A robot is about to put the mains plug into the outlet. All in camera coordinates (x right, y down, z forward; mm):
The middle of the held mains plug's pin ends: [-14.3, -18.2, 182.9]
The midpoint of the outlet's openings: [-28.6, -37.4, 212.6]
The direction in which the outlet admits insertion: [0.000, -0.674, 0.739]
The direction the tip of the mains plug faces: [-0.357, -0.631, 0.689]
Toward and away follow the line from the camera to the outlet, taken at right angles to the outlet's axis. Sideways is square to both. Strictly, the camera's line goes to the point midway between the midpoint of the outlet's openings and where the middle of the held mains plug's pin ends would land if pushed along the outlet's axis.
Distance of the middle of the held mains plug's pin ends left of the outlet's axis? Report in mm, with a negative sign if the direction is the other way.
-13
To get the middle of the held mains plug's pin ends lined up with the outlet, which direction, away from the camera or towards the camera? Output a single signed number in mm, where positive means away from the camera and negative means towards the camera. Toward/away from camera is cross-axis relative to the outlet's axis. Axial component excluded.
8
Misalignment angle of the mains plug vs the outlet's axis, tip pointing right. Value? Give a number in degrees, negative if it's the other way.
-20.5
